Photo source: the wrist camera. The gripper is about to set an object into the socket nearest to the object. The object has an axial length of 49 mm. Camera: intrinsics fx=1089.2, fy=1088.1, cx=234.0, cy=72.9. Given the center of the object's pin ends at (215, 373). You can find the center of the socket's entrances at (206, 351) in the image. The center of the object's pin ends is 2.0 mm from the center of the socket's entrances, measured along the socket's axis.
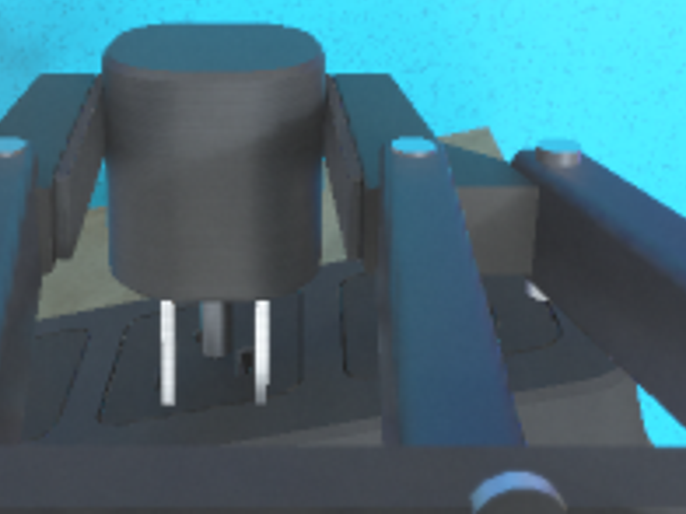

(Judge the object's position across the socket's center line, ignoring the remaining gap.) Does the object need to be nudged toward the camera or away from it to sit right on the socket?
Away from it
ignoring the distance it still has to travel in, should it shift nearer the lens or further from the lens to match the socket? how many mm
further from the lens, 11 mm
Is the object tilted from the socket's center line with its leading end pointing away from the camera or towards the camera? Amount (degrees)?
away, 4 deg
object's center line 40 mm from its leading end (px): (214, 111)
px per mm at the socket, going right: 6.5
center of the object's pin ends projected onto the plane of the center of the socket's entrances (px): (219, 385)
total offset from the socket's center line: 11 mm
